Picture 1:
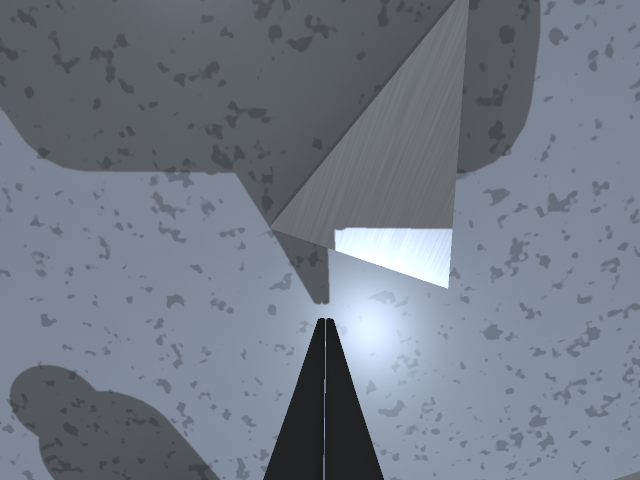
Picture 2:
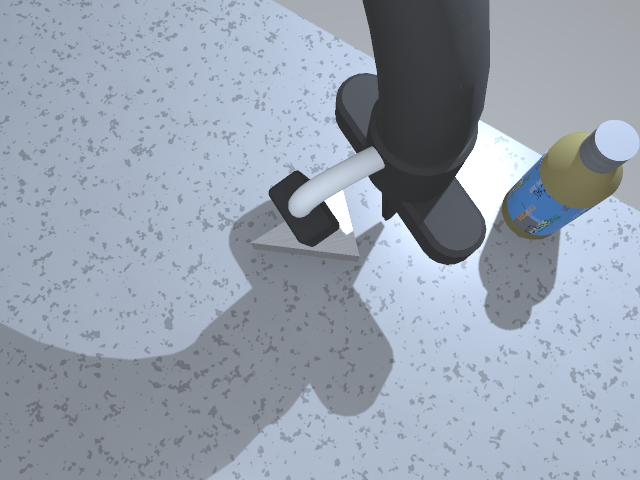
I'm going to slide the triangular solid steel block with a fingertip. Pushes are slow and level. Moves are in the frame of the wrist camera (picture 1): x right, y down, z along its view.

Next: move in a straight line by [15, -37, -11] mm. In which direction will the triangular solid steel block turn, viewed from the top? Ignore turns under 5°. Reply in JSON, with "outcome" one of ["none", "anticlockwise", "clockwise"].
{"outcome": "none"}

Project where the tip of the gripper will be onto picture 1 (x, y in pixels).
[367, 223]

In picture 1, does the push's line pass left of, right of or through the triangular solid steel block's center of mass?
Through it
